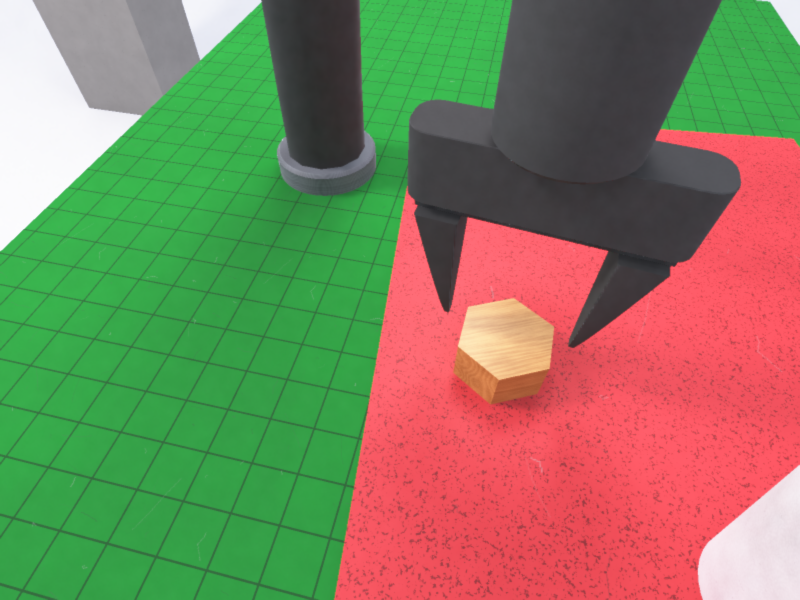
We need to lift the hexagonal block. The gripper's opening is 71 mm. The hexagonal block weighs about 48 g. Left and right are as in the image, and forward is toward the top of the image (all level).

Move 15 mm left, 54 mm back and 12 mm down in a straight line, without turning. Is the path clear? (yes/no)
yes
